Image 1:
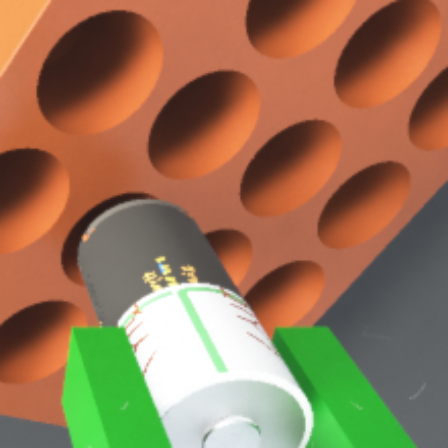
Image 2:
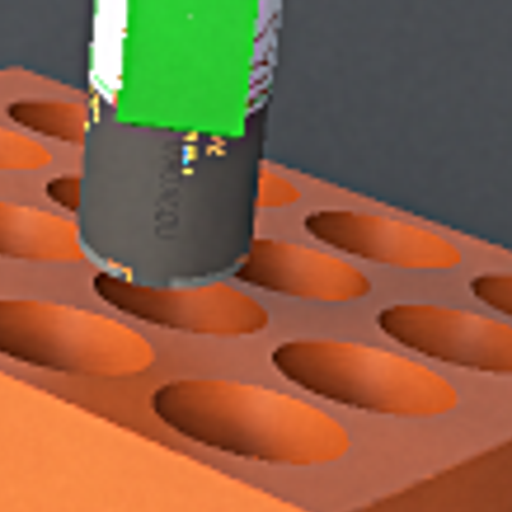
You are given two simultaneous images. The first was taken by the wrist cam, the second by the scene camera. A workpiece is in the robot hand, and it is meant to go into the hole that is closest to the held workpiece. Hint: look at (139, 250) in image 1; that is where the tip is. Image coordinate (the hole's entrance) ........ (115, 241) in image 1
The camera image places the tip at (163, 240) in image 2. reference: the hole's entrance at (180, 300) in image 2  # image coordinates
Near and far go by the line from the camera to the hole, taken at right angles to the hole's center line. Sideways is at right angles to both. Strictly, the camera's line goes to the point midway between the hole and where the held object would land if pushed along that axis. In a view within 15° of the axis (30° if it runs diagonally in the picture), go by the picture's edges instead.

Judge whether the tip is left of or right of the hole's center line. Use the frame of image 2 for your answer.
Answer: left
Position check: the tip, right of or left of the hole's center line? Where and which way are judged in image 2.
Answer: left
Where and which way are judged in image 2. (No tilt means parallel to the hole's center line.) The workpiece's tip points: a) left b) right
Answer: b
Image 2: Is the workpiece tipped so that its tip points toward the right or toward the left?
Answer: Its tip points toward the right.
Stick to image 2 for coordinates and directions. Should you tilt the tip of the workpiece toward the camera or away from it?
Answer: toward
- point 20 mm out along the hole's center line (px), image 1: (166, 302)
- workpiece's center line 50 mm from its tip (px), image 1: (229, 436)
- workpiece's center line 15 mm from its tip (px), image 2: (172, 155)
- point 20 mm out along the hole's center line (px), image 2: (208, 173)
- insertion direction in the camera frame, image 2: [-0.18, 0.96, 0.21]
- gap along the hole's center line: 0.0086 m
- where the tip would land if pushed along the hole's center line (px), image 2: (151, 294)
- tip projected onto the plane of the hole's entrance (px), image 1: (117, 226)
